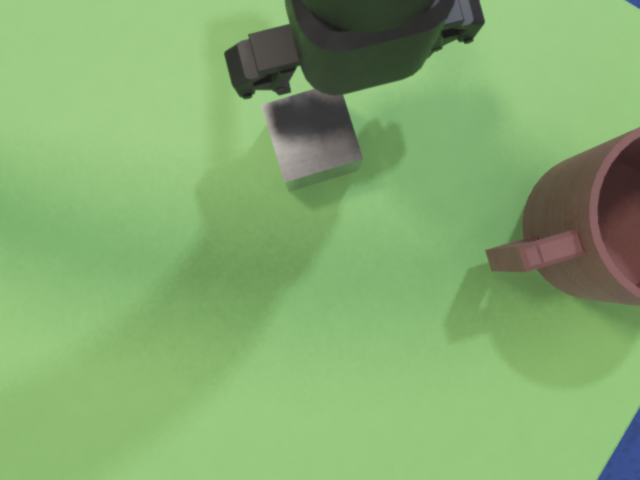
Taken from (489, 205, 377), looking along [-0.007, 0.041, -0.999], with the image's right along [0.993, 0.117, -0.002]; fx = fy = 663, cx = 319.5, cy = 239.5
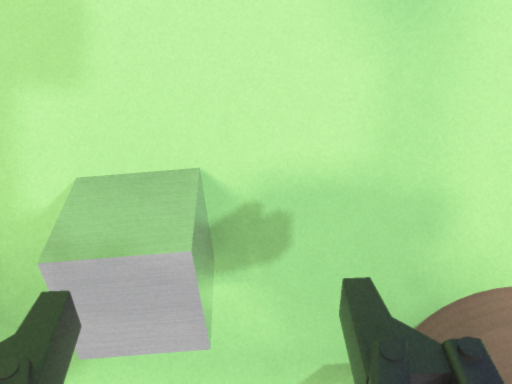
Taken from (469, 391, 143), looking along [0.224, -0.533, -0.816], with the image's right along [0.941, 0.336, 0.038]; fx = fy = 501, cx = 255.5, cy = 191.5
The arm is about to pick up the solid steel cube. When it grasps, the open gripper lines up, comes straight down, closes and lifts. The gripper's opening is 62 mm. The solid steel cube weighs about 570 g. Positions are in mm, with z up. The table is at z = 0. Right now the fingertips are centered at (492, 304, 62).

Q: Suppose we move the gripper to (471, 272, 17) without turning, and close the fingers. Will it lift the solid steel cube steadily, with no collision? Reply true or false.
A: true

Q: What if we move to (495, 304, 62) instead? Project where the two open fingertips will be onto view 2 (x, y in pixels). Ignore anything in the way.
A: (89, 312) and (352, 300)

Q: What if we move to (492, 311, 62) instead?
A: (80, 288) and (353, 276)

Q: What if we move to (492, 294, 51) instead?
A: (80, 305) and (317, 294)

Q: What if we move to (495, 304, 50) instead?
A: (100, 276) and (343, 265)

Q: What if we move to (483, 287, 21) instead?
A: (71, 239) and (269, 231)
